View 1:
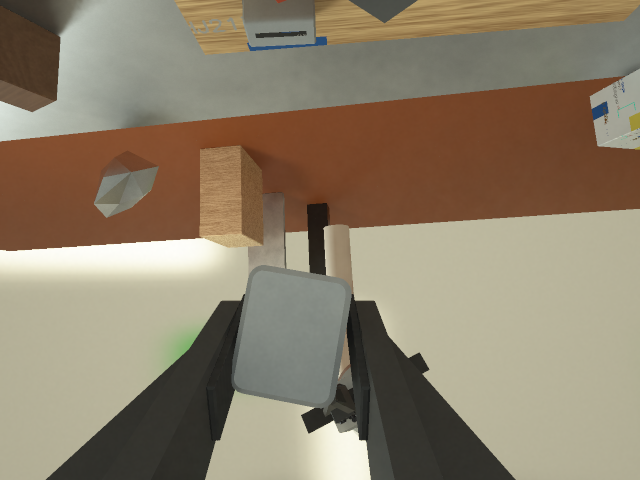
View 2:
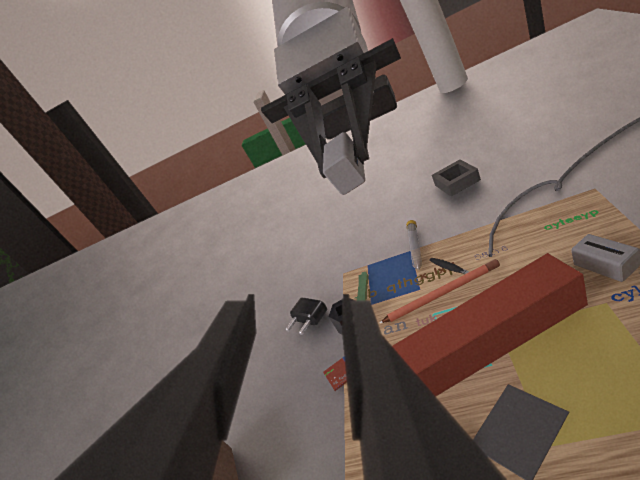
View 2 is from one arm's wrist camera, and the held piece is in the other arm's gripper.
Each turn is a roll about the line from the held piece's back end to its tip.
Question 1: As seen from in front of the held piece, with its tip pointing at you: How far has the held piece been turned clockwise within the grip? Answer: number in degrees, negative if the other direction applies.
-10
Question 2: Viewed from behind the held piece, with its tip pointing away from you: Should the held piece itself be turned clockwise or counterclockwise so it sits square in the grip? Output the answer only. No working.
Counterclockwise
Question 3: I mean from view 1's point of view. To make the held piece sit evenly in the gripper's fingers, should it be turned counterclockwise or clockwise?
Counterclockwise
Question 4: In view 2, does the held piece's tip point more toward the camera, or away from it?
Toward
